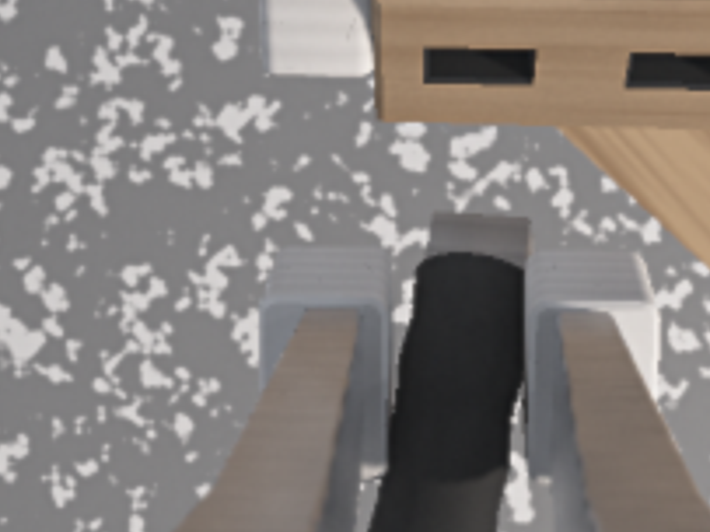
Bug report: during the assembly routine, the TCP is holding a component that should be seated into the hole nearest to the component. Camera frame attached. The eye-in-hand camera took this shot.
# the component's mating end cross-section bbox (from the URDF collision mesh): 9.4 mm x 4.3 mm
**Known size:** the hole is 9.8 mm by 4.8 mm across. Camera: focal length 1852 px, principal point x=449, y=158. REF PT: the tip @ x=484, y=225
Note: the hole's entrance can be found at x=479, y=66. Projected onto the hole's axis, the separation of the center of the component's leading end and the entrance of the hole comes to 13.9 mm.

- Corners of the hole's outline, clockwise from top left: x=428, y=50, x=531, y=52, x=528, y=83, x=427, y=80
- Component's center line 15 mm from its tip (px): x=460, y=366
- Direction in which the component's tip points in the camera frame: [0.15, -0.83, 0.54]
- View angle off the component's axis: 59 degrees
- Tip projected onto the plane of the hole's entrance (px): x=485, y=107
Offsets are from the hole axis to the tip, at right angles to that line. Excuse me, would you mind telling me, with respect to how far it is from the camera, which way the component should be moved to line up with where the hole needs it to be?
Nearer the camera
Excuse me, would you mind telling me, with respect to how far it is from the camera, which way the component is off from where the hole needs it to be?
Too far from the camera
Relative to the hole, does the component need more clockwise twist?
Yes.
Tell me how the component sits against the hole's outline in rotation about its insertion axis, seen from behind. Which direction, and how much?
Counterclockwise, 7 degrees
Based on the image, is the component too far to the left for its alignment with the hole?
No
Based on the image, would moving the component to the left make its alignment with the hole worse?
No
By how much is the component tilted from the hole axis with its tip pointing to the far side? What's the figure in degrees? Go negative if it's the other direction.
-1
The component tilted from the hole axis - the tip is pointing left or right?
Right
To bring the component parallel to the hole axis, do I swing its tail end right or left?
Right
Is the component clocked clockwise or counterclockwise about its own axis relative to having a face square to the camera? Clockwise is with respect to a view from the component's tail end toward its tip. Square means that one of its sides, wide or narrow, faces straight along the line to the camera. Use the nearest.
Counterclockwise
